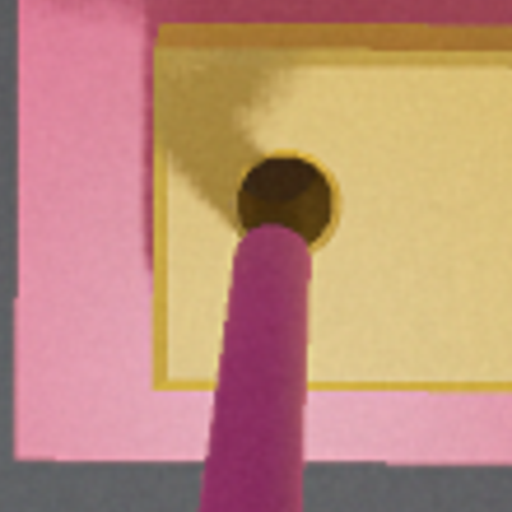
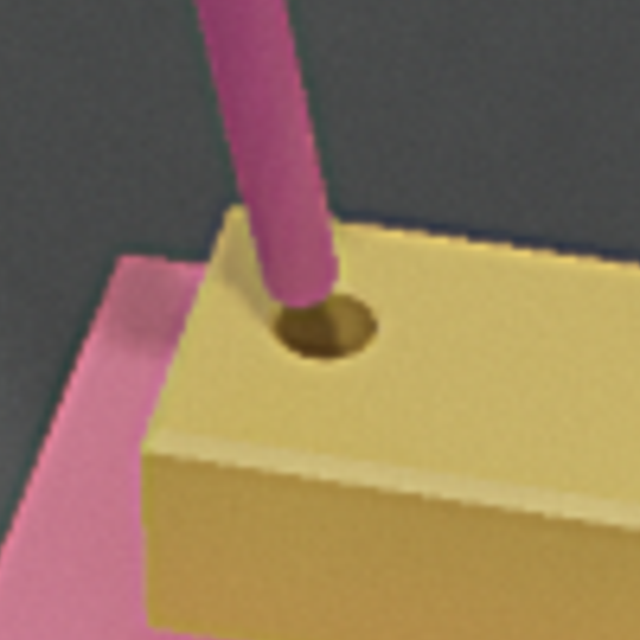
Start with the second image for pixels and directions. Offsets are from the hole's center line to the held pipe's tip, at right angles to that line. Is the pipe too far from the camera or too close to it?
Too close to the camera, by 2.5 mm.
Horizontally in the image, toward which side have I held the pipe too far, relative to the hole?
The left.
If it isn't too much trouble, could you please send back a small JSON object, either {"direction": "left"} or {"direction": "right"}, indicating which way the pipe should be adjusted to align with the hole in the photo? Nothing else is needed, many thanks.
{"direction": "right"}
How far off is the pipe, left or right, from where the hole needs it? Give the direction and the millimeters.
2.1 mm left
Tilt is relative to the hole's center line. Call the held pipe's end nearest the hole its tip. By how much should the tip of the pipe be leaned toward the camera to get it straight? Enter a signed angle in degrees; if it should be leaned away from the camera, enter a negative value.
11.6°
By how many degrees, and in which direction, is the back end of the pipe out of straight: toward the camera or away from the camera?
11.6°, toward the camera
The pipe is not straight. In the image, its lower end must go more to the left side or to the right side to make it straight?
left
